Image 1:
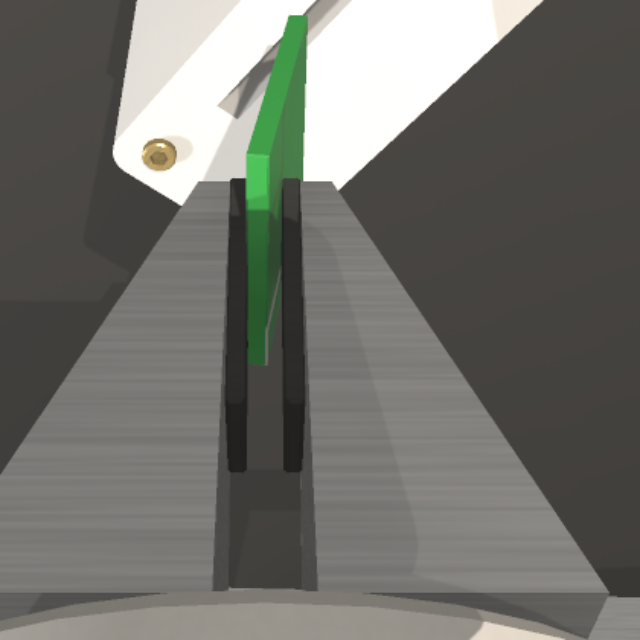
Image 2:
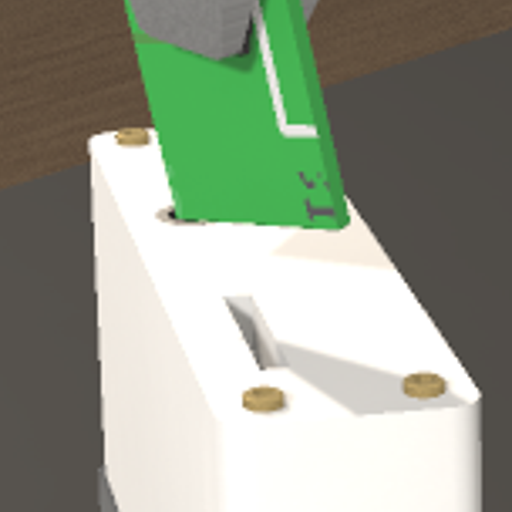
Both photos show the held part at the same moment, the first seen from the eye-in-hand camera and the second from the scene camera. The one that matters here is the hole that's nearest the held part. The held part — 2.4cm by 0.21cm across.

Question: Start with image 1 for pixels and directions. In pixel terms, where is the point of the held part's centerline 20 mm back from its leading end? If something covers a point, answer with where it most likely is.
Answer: (273,201)
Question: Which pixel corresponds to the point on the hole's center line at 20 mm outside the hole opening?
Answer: (292,143)
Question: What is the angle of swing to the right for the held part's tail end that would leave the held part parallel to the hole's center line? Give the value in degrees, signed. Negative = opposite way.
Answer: 7
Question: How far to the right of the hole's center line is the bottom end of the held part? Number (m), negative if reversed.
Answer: 0.0005
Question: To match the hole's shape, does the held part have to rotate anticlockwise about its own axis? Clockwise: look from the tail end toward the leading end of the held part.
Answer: no
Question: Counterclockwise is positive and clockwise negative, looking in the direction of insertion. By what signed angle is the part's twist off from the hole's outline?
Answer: +39°
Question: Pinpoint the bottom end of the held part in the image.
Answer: (296,112)
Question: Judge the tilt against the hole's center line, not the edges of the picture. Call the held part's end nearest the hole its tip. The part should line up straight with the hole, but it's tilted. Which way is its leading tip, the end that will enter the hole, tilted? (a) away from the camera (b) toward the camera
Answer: a
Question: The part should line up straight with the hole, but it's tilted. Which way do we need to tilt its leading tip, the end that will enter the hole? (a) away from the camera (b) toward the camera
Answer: b
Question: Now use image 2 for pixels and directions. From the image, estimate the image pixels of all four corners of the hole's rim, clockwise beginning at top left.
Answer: (222,296), (251,294), (290,367), (260,370)
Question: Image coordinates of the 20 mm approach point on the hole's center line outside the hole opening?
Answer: (249,157)
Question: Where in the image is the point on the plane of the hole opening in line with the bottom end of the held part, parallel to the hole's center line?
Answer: (266,331)
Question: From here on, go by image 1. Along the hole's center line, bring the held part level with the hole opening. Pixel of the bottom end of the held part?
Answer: (294,53)
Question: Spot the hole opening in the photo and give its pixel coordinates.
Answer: (290,46)
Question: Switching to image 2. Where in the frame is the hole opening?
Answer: (255,331)
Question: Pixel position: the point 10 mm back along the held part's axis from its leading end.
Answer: (242,136)
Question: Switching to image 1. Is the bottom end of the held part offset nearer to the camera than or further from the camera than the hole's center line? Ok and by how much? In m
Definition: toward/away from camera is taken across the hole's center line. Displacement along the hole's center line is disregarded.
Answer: further, 0.0011 m
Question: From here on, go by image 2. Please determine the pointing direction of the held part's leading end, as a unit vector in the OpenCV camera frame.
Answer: [0.23, 0.93, 0.29]
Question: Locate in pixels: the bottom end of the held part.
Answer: (262,222)
